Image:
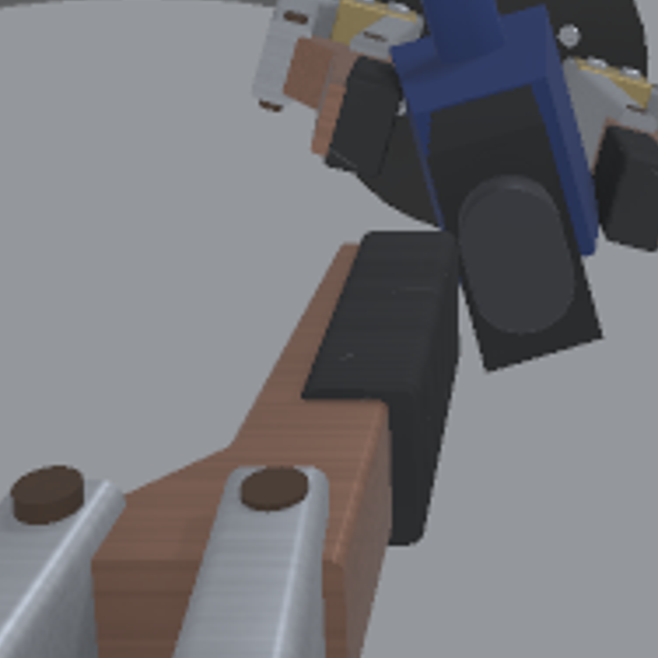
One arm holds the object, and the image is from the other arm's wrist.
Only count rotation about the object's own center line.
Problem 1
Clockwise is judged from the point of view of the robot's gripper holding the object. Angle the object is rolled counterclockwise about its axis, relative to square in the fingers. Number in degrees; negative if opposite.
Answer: -31

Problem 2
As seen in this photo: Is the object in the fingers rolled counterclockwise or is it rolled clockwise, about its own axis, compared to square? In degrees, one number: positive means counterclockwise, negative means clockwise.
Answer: 31

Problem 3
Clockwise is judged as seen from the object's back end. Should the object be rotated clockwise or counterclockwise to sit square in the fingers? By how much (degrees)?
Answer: Counterclockwise, 31 deg

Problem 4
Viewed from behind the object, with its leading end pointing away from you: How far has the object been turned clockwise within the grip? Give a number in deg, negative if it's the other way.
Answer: 31
